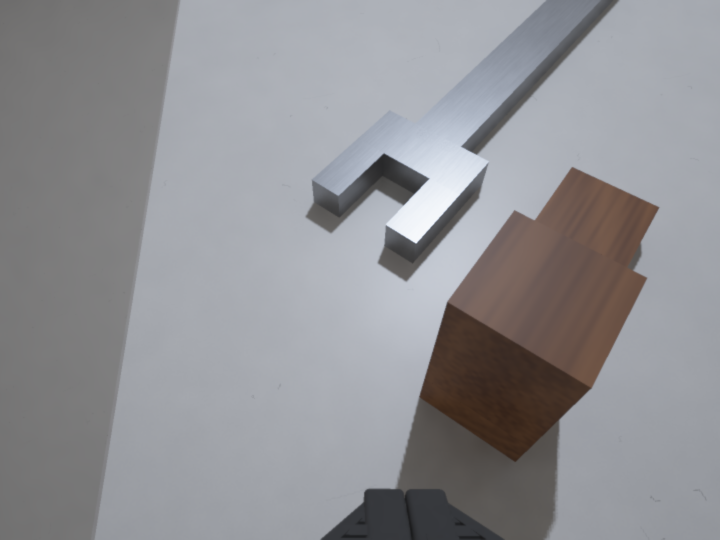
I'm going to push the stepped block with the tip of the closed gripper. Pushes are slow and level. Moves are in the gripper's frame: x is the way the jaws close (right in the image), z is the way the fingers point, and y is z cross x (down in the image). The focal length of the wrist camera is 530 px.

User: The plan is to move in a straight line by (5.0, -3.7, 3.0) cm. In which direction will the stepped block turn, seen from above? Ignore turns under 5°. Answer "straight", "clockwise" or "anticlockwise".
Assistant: anticlockwise

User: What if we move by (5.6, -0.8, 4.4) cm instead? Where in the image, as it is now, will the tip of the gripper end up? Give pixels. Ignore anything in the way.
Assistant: (587, 413)

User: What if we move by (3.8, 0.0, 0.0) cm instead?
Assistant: (589, 529)
